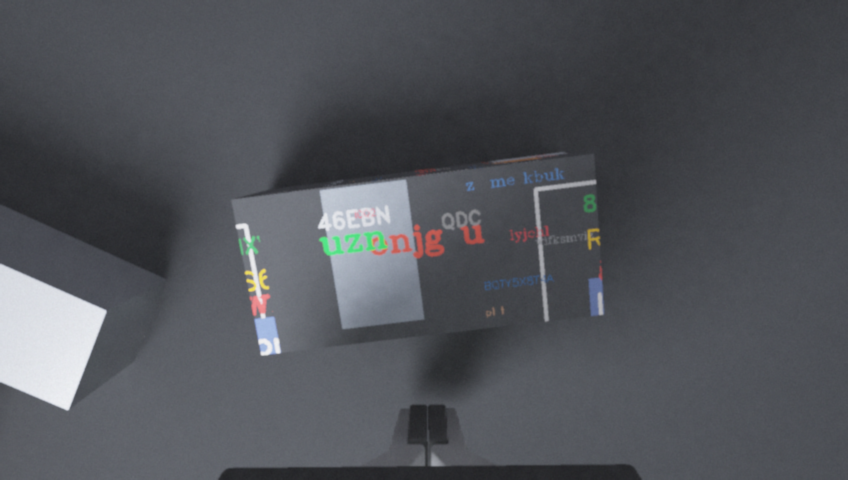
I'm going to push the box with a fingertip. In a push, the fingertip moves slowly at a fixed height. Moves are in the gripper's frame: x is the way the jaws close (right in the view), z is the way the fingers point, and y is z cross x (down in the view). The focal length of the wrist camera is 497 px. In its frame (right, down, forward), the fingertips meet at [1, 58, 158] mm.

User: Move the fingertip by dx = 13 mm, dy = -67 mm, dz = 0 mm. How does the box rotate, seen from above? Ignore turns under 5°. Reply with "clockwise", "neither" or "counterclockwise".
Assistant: counterclockwise

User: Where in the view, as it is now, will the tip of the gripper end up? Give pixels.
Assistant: [470, 213]

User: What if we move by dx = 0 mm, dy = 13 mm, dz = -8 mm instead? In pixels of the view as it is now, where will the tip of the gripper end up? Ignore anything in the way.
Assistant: [428, 474]

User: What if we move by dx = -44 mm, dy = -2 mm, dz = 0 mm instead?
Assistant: [290, 418]

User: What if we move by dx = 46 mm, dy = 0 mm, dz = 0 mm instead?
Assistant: [573, 420]

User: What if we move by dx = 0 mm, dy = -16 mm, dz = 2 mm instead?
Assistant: [427, 373]
